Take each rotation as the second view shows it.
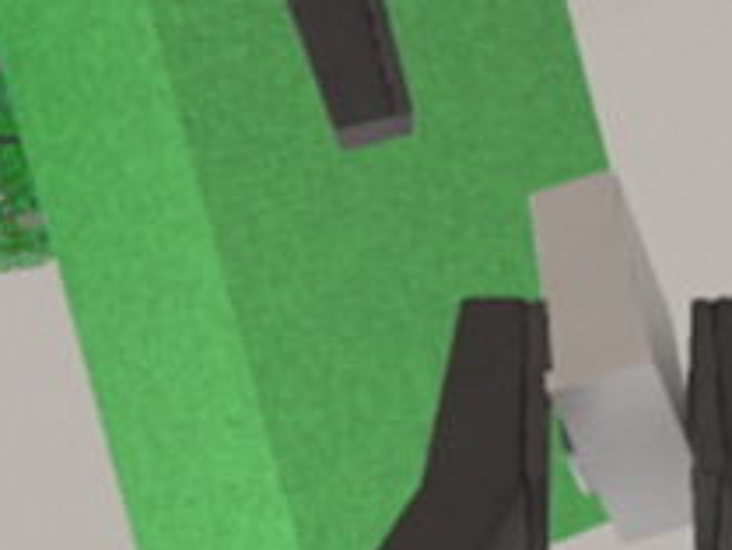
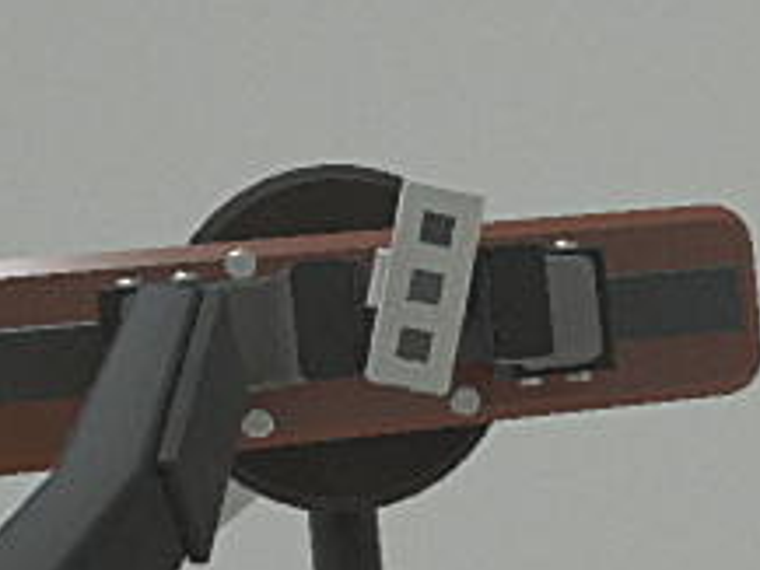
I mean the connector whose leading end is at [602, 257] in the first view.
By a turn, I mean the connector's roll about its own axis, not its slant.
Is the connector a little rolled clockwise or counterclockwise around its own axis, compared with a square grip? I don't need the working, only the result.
clockwise

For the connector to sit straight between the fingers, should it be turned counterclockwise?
yes

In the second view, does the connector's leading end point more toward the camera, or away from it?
toward
